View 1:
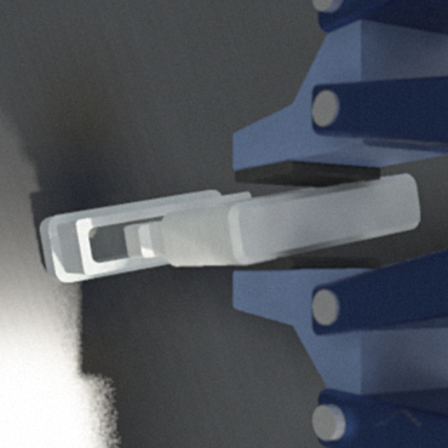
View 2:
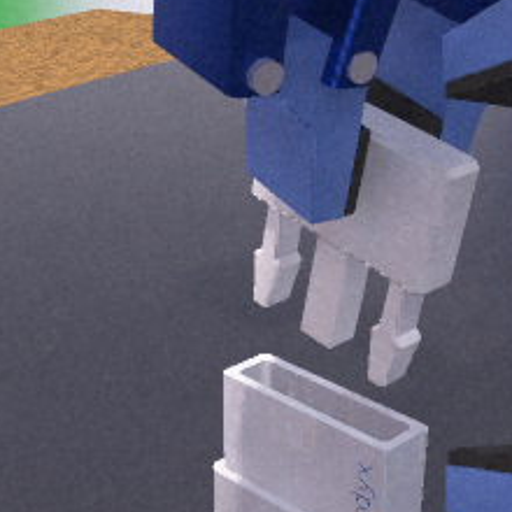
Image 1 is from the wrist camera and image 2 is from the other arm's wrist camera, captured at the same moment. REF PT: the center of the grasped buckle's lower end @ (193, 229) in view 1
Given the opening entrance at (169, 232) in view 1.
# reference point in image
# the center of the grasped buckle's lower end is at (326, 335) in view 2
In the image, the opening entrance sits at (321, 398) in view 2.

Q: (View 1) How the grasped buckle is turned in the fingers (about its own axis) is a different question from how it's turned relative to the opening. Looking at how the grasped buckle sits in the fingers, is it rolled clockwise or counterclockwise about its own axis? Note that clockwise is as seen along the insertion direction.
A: Counterclockwise

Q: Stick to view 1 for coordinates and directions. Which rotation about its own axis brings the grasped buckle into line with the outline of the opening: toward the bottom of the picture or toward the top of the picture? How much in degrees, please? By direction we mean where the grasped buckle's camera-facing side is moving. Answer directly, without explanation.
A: 0 deg

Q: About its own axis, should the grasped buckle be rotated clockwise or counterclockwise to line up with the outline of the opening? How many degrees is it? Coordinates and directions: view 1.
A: 0 deg

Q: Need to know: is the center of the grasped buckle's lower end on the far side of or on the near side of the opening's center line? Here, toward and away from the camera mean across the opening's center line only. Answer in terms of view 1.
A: Far side

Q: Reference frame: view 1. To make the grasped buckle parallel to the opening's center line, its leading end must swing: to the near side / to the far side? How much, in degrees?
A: Far side, 12 deg

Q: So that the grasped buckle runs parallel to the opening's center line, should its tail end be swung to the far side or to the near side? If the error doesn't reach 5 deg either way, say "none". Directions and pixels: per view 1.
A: Near side
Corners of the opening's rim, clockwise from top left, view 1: (86, 228), (243, 201), (248, 236), (92, 264)
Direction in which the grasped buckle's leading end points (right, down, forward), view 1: [-0.45, 0.00, 0.89]
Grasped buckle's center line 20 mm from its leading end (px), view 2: (347, 231)
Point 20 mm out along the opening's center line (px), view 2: (324, 291)
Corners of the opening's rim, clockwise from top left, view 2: (236, 372), (265, 359), (413, 427), (384, 443)
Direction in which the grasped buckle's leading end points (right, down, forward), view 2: [-0.14, 0.81, 0.57]
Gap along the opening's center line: 12.1 mm
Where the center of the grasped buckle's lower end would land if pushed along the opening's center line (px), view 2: (324, 399)
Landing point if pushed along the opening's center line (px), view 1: (172, 231)

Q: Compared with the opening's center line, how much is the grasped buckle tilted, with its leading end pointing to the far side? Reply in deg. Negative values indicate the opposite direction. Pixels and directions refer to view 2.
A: 9

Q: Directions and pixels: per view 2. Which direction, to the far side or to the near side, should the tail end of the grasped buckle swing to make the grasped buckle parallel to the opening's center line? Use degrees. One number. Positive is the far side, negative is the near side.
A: 9
